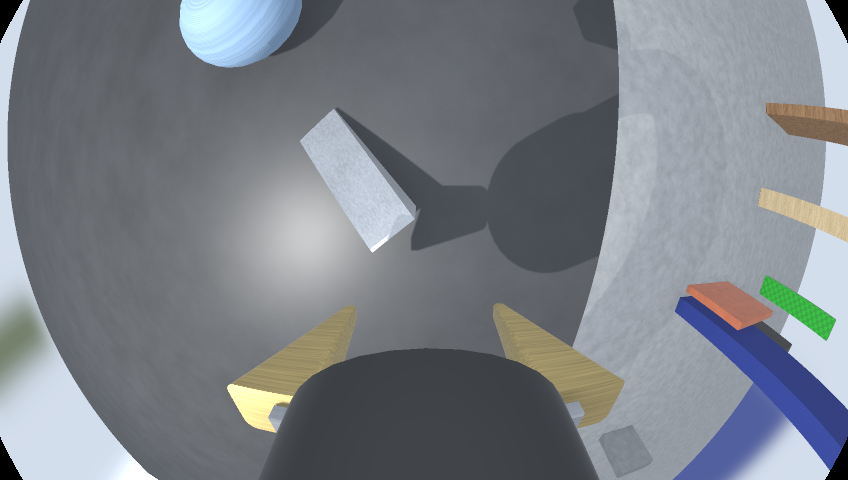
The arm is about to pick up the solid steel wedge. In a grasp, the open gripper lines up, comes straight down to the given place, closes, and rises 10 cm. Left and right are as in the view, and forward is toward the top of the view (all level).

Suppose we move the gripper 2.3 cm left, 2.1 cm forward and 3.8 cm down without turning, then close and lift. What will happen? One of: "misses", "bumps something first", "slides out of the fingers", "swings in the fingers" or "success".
slides out of the fingers
